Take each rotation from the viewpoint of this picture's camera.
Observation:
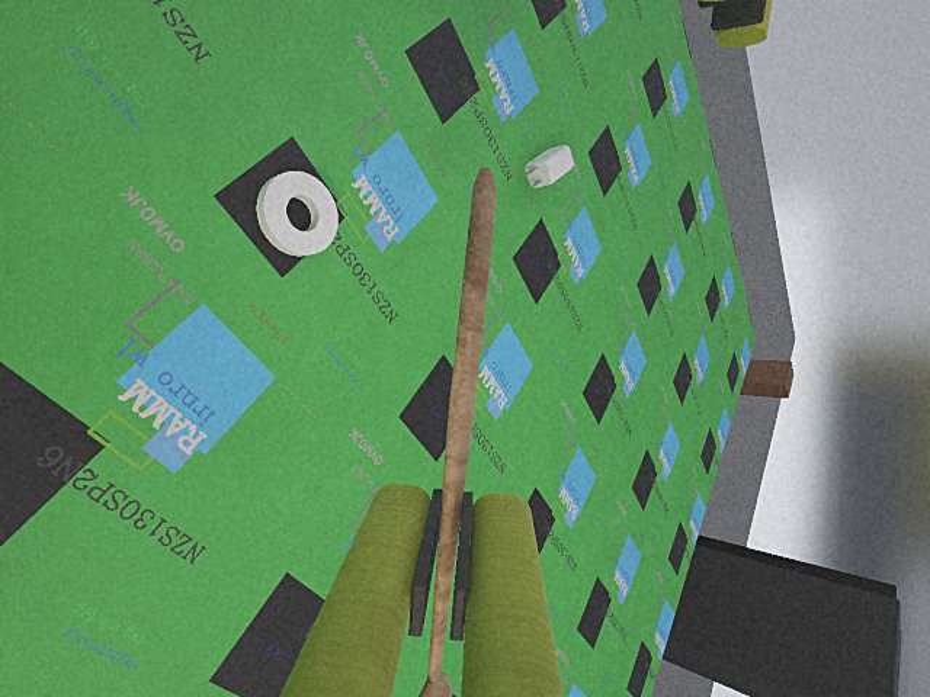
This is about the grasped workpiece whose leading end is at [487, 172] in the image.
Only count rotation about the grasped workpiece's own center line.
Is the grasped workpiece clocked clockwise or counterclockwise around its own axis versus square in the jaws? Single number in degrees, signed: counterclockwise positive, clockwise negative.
19
